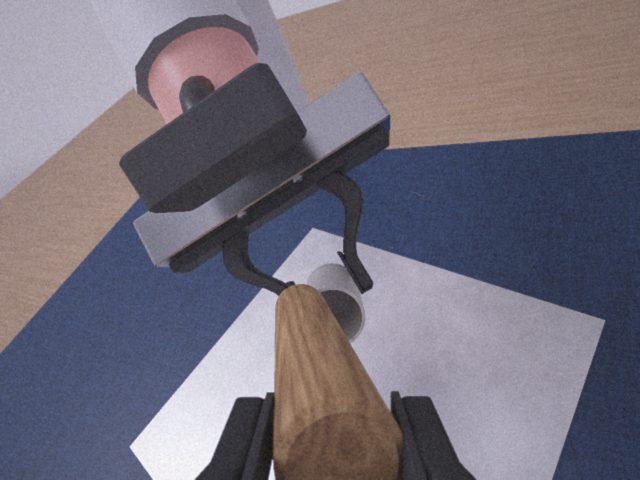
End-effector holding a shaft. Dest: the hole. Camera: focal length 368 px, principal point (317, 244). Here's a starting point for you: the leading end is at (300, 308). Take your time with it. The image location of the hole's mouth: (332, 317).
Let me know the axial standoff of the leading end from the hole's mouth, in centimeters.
0.2

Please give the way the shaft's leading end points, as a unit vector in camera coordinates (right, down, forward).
[-0.11, -0.08, 0.99]

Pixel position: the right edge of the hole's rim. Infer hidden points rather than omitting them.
(362, 320)

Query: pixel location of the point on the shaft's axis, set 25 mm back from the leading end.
(304, 324)

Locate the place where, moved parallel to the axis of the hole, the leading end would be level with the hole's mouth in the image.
(300, 306)

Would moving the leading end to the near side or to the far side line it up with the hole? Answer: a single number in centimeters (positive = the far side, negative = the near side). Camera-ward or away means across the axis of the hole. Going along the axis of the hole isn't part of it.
+0.4

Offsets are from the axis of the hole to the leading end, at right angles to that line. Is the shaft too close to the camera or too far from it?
Too close

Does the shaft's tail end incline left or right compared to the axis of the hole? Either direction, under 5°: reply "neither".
right

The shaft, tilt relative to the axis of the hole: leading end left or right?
left

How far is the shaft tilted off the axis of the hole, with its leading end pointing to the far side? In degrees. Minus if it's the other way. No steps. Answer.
+7.4
